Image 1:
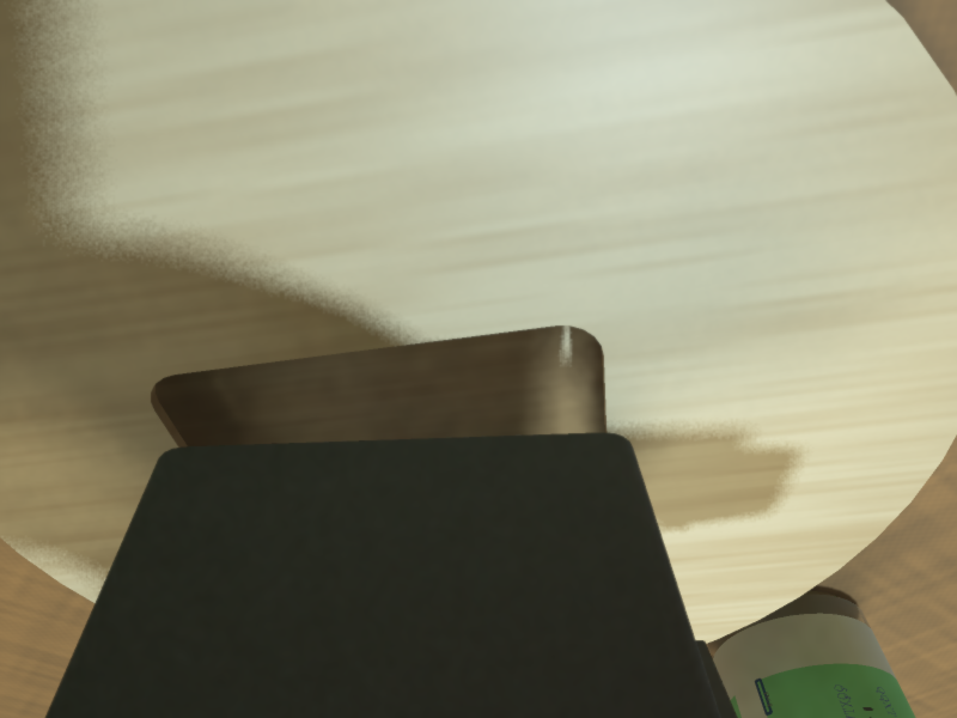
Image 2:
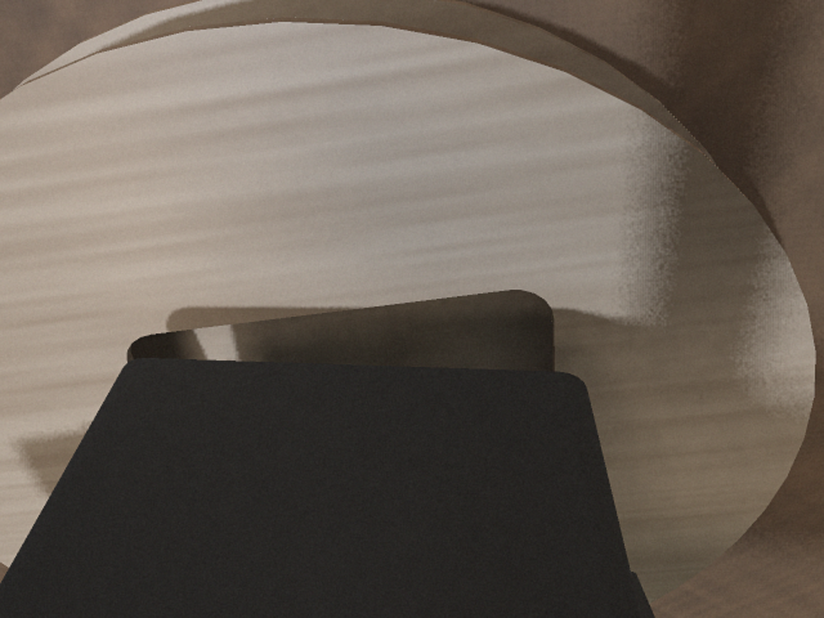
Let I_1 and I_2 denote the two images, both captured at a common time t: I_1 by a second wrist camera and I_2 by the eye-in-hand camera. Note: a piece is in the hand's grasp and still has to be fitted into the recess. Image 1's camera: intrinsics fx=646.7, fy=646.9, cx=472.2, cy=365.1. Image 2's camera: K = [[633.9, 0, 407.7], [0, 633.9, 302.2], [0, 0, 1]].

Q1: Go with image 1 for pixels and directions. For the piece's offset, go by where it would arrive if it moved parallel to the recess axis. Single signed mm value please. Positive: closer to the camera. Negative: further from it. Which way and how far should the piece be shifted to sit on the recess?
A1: 2.6
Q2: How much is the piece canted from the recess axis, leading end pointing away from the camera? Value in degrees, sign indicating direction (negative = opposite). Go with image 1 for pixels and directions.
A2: 0.6
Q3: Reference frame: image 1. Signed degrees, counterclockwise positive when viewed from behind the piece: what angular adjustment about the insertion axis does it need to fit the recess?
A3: +9.1
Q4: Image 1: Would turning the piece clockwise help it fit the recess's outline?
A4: No.
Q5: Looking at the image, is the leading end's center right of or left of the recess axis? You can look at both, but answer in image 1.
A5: Right
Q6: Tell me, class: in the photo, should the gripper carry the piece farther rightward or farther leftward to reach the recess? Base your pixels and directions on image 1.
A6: It should carry it farther leftward.
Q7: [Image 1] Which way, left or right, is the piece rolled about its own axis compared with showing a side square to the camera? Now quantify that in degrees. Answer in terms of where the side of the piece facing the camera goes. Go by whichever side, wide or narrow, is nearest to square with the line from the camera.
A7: 4.4° left
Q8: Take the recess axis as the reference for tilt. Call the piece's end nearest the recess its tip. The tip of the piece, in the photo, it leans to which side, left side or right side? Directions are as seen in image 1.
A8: left
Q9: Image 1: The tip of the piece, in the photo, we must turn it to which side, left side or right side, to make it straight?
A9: right
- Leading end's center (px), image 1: (411, 570)
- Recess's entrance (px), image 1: (412, 501)
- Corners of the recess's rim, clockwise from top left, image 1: (134, 379), (602, 319), (612, 589), (290, 617)
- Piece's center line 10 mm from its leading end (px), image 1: (409, 643)
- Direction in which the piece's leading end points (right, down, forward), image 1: [-0.05, -0.64, 0.77]
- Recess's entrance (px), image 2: (369, 455)
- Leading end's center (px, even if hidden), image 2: (361, 499)
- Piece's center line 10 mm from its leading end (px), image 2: (353, 569)
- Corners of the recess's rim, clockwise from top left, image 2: (112, 339), (553, 284), (558, 540), (248, 566)
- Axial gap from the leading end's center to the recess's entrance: 9.5 mm
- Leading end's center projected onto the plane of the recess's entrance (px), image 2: (365, 443)
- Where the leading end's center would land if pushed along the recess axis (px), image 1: (415, 513)
